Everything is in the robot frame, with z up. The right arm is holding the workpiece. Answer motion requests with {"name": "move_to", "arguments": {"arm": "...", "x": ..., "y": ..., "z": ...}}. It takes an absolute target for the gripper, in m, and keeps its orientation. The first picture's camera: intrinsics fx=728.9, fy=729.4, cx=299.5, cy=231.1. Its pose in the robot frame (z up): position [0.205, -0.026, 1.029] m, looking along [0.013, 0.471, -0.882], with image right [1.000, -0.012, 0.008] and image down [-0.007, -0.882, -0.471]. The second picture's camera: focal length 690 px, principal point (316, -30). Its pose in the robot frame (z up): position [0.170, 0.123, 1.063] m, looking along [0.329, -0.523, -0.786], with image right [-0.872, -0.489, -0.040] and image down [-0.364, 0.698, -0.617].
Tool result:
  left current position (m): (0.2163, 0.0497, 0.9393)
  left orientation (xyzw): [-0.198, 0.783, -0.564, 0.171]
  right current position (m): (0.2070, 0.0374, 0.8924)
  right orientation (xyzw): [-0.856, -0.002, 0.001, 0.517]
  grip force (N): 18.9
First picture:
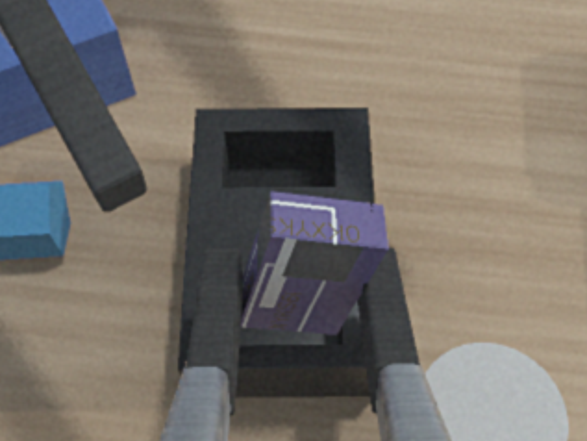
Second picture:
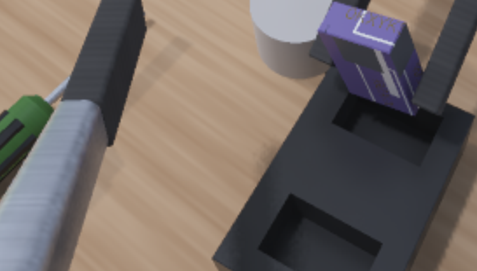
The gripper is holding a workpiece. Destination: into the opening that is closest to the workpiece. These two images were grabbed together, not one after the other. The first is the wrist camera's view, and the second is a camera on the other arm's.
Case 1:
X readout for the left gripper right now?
0.2163
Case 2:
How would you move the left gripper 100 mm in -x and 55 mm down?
{"name": "move_to", "arguments": {"arm": "left", "x": 0.1163, "y": 0.0497, "z": 0.8843}}
